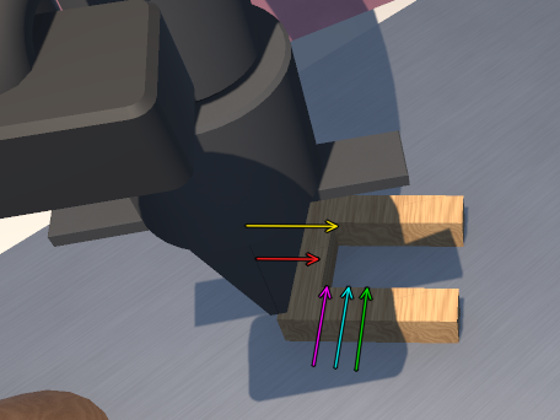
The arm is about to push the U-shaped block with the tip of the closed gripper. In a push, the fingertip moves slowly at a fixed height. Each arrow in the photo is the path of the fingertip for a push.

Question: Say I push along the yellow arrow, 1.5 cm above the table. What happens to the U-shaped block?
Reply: It slides, and turns clockwise by about 15° (seen from above).
